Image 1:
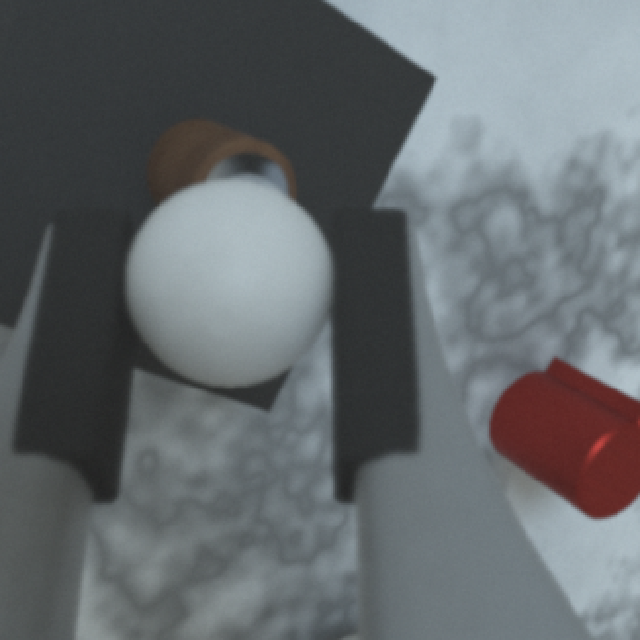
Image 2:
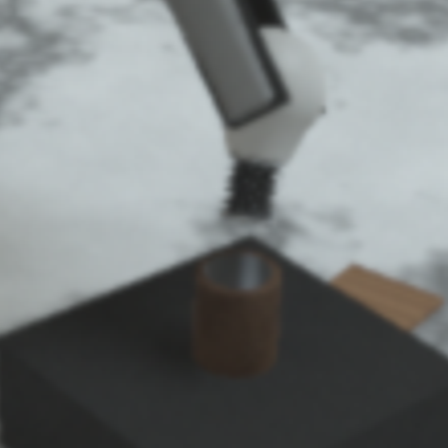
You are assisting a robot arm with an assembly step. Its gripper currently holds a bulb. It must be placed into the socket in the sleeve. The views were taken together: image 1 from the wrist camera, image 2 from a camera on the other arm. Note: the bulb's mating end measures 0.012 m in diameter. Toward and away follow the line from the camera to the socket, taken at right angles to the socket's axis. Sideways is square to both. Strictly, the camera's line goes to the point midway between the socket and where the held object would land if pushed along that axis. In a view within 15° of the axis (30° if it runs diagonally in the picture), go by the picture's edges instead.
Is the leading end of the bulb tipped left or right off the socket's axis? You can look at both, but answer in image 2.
Left
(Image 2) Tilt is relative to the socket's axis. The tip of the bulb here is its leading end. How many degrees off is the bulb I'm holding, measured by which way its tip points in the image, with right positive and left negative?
-8°
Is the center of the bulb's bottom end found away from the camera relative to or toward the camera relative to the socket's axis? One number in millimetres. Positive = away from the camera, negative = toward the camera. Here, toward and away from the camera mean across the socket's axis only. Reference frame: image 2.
3.6
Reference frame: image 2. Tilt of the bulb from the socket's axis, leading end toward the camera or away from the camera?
Toward
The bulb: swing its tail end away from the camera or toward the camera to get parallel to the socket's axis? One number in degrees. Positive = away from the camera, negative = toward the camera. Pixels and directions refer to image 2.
-27
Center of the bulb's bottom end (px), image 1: (247, 217)
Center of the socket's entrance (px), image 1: (245, 198)
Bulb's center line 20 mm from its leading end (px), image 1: (235, 266)
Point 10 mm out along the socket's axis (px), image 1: (277, 214)
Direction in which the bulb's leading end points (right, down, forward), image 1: [0.00, -0.37, 0.93]
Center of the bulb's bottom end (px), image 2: (245, 220)
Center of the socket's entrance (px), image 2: (238, 271)
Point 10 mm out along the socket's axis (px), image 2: (240, 225)
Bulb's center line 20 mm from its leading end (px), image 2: (265, 114)
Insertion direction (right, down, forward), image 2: [-0.08, 0.81, 0.58]
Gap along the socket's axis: 8.9 mm
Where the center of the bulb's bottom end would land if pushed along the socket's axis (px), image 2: (244, 261)
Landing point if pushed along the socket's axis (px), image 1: (221, 202)
